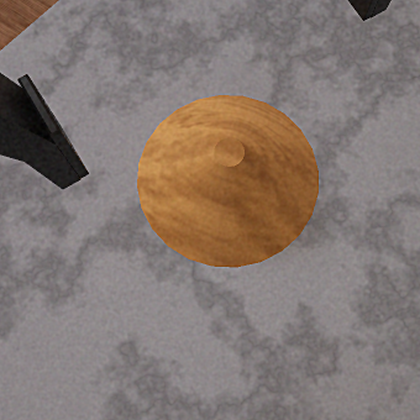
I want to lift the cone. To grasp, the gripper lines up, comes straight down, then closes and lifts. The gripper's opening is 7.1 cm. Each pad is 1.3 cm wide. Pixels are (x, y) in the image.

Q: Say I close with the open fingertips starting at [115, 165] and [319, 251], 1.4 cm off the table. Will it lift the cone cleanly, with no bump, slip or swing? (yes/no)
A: no
